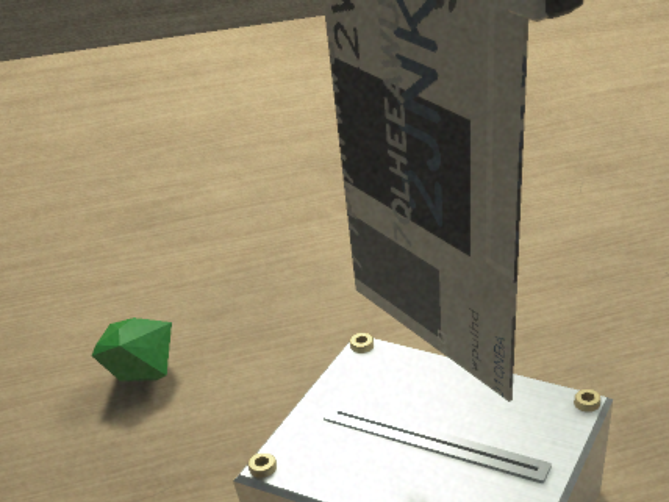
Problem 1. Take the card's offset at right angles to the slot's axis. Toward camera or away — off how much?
1.3 mm toward the camera.
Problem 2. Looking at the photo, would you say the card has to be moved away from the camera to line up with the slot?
Yes
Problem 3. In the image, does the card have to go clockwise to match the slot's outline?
No.
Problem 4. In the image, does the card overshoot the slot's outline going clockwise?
Yes.
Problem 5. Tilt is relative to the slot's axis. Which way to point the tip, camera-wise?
Away from the camera.
